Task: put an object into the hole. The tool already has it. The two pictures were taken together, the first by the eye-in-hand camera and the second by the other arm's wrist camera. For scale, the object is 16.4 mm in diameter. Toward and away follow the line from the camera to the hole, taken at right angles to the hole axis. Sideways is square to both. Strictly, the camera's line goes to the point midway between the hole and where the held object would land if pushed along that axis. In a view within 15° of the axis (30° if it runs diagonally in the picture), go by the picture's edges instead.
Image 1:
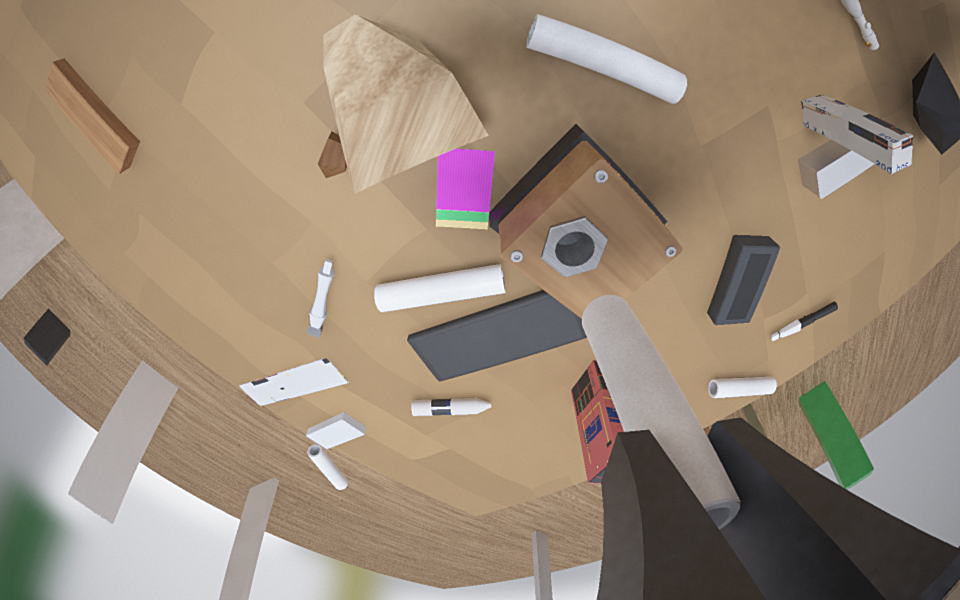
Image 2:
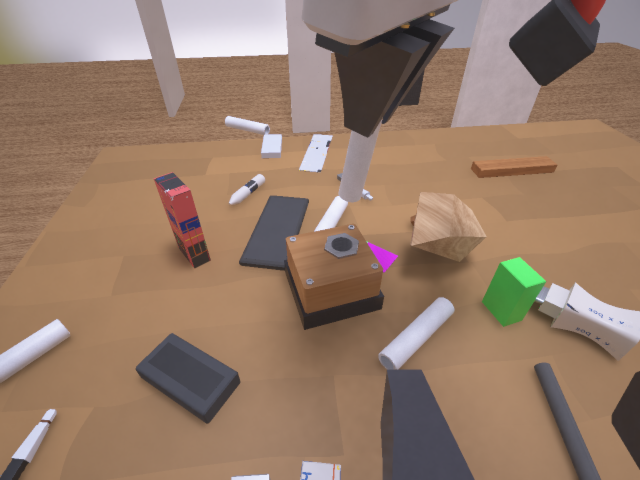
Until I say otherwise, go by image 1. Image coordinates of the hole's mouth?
(575, 249)

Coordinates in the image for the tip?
(606, 317)

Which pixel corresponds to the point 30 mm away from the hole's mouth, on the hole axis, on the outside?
(591, 291)

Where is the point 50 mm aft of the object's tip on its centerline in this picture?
(664, 434)

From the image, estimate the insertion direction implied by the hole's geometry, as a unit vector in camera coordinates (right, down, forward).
[0.00, -0.62, 0.79]

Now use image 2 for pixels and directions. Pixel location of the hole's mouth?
(341, 244)

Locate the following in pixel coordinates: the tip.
(349, 194)

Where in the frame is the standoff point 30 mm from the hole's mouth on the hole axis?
(343, 214)

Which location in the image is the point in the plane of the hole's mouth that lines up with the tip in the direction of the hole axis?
(346, 246)

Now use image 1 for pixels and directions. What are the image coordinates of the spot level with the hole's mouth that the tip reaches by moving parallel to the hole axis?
(576, 240)

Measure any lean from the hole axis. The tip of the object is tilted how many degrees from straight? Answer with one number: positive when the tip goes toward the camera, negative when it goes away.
-8°

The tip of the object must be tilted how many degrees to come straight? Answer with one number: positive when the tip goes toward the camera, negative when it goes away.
+8°

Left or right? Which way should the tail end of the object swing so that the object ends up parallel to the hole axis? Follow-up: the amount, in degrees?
Left, 5°

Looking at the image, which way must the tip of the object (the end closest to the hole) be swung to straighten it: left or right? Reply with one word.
right

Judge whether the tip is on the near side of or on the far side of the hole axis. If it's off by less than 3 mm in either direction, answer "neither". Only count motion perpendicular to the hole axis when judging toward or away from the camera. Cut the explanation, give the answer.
Near side

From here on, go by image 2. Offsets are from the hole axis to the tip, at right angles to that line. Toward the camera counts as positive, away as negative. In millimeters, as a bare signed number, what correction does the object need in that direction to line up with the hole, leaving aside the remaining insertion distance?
-1.9

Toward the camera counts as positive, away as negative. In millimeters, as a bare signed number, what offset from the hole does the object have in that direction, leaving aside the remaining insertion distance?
1.9
